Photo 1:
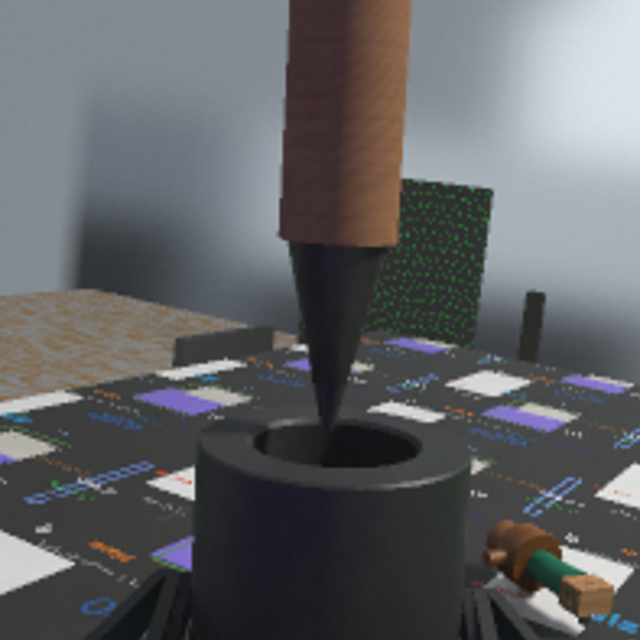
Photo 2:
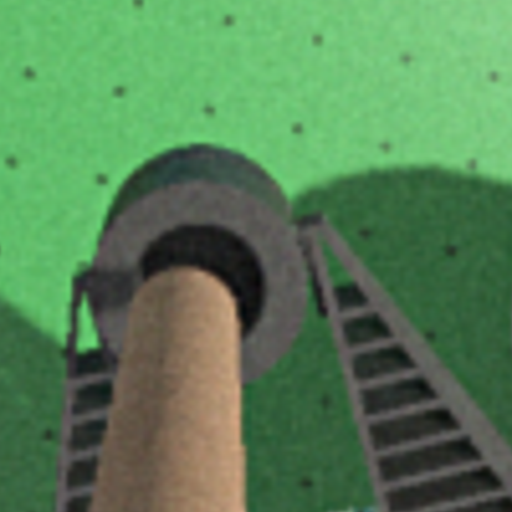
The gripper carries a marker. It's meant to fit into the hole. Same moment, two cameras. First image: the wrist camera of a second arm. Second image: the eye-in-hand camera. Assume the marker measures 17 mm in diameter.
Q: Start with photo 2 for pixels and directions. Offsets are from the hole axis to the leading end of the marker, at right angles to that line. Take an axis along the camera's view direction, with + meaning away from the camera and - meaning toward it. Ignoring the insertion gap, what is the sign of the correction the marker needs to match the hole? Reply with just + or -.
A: +
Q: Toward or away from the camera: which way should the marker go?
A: Away from the camera
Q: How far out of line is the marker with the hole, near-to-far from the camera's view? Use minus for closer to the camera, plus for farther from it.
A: -3 mm
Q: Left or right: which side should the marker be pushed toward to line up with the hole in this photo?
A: right
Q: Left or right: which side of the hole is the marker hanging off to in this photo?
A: left
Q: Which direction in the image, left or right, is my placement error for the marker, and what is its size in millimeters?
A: Left, 2 mm
